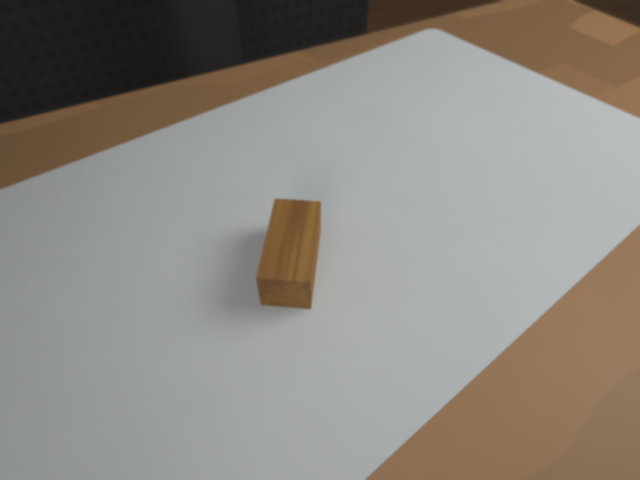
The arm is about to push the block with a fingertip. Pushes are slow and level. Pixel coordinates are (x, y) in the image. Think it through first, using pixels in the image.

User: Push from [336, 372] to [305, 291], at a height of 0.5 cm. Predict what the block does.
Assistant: Center of mass: [292, 251]
The line of the push goes through the center of mass.
That leaves almost no lever to turn it.
Answer: It slides along with almost no turn.
